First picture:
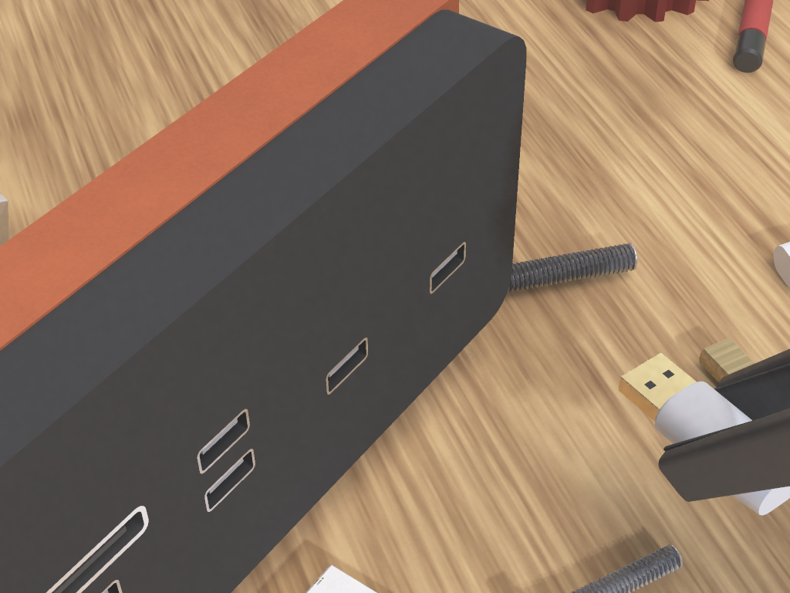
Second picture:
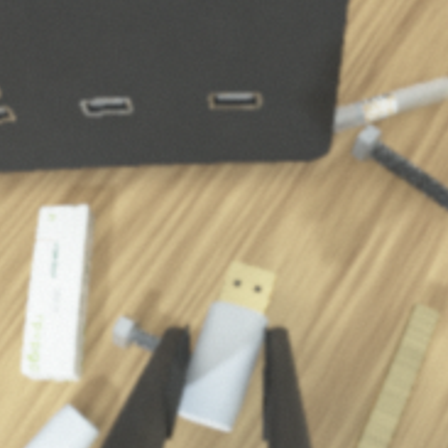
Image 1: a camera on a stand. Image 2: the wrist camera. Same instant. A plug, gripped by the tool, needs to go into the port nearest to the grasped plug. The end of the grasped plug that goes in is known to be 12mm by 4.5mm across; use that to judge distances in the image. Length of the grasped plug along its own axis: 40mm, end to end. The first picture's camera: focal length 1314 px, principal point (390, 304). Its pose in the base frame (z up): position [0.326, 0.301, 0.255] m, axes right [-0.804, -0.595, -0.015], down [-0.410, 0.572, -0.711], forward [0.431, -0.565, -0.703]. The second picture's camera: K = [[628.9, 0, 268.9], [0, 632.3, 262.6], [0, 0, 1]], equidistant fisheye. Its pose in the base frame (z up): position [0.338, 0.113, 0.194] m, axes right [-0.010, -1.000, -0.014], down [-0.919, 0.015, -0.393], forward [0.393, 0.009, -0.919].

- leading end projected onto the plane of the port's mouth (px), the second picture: (254, 119)
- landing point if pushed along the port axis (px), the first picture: (459, 283)
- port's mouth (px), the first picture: (447, 267)
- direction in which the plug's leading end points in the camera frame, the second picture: [0.29, -0.88, 0.38]
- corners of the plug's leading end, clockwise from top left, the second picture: (231, 259), (277, 272), (277, 279), (232, 266)
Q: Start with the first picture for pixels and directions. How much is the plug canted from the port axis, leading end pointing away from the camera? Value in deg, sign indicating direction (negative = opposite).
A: 12.1
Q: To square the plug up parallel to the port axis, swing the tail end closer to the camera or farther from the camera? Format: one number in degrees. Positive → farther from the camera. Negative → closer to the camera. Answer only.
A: 12.1
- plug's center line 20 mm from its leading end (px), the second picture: (230, 342)
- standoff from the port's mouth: 46.5 mm
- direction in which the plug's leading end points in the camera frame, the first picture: [-0.59, -0.56, 0.59]
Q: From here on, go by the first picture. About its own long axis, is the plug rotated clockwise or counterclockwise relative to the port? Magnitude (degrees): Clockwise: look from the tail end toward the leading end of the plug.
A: 0.8 degrees clockwise
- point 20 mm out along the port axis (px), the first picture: (523, 304)
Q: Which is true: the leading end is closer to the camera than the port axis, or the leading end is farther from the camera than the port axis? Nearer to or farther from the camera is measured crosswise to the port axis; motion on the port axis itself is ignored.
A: farther
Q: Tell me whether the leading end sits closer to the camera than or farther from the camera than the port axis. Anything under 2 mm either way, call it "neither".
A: farther
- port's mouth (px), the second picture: (235, 100)
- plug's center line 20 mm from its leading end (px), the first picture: (707, 428)
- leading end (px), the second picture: (254, 269)
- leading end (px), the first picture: (639, 370)
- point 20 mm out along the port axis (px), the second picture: (233, 161)
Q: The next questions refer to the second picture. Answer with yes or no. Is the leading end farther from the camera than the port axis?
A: yes
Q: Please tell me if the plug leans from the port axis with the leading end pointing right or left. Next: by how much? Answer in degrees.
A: 17.5 degrees right
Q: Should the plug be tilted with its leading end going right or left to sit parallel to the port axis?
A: left
